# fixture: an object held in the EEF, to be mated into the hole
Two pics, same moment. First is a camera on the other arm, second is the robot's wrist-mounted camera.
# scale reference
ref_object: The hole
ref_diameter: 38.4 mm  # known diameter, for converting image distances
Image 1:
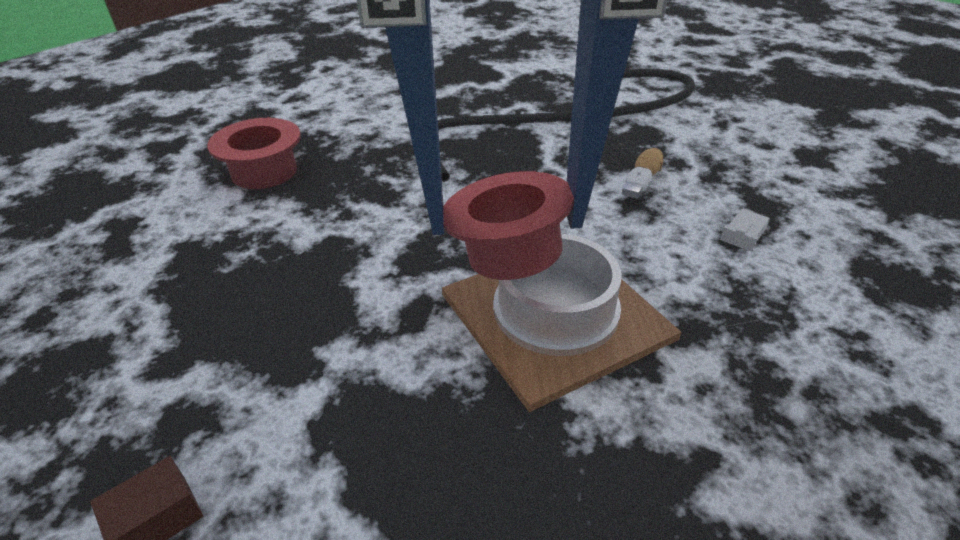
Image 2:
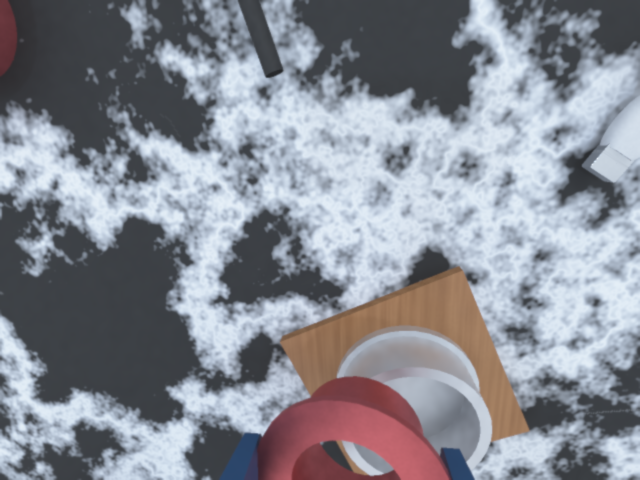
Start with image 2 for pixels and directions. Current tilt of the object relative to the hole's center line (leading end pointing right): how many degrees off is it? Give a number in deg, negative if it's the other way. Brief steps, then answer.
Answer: Leading end at (360, 432)
10 mm back along its center line: (355, 459)
If it were straight, that would be at (361, 463)
The difference has a component of 5.9 px left
At about 3.88 px/mm, that's 5.9 / 3.88 = 1.5 mm
Its back end leans asin(1.5 / 10) = 9° that way, so its leading end points right
Answer: +9
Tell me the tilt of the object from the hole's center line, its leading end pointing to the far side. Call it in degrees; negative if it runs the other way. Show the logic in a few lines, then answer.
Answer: Leading end at (360, 432)
10 mm back along its center line: (355, 459)
If it were straight, that would be at (361, 463)
The difference has a component of 4.1 px to the near side
At about 3.1 px/mm, that's 4.1 / 3.1 = 1.3 mm
Its back end leans asin(1.3 / 10) = 7° that way, so its leading end points to the far side
Answer: +7
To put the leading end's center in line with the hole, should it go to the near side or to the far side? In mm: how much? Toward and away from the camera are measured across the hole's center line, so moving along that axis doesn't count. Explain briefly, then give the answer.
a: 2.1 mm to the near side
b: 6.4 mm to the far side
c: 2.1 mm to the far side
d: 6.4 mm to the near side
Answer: Image 2: leading end at (360, 432), hole at (413, 431)
Image 1: leading end at (515, 251), hole at (559, 269)
Let g be the gap along the axis, d the offset away from image 2's camera, and s the offset to the right in image 2
s ≈ -15.3 mm
In image 2 it looks -1.2 mm out along the axis: 0.71 g + 0.71 d + 0.06 s = -1.2
In image 1 it looks 5.1 mm out along the axis: 0.76 g - 0.6 d + 0.22 s = 5.1
Solving: g = 6.0 mm, d = -6.4 mm
Answer: b
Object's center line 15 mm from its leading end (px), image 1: (508, 216)
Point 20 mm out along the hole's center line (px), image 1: (563, 225)
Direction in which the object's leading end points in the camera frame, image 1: [0.19, 0.81, 0.56]
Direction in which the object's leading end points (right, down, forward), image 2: [0.27, -0.16, 0.95]
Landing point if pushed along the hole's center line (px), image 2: (360, 416)
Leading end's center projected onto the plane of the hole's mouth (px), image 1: (515, 264)
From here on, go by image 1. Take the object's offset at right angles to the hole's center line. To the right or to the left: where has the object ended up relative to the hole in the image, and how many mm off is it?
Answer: To the left, 16.5 mm
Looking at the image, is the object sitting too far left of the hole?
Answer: Yes
